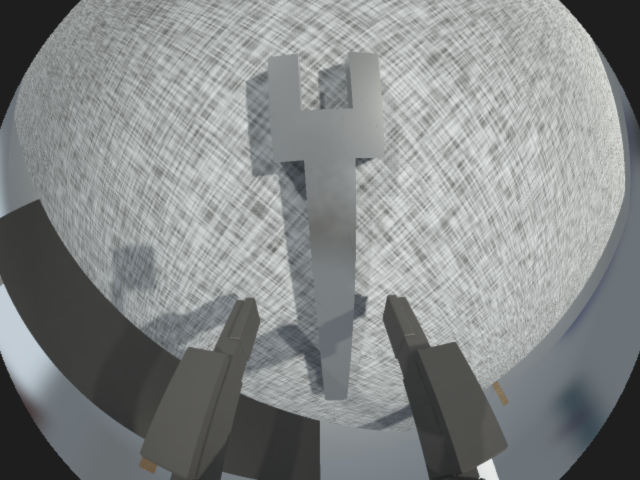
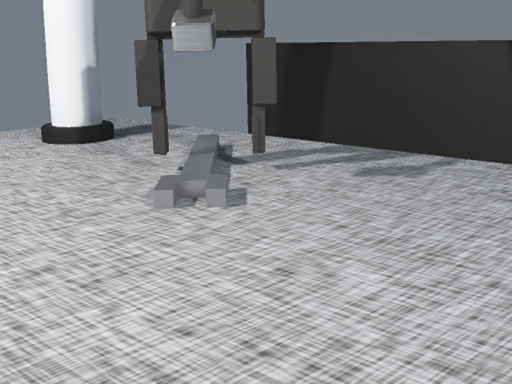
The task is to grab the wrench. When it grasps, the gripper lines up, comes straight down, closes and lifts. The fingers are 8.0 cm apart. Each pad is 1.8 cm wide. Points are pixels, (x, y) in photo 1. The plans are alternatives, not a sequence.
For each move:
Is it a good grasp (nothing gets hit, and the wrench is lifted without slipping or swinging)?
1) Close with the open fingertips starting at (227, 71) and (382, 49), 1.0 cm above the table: No.
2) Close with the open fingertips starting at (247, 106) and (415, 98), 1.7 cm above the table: No.
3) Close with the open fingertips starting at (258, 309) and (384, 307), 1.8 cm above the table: No.
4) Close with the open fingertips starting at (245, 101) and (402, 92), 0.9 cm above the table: No.
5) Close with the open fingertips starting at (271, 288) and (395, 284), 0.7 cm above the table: Yes.
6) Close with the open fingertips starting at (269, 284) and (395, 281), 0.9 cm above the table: Yes.
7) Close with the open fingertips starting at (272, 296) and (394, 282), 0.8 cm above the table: Yes.
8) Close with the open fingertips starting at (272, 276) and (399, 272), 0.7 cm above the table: Yes.
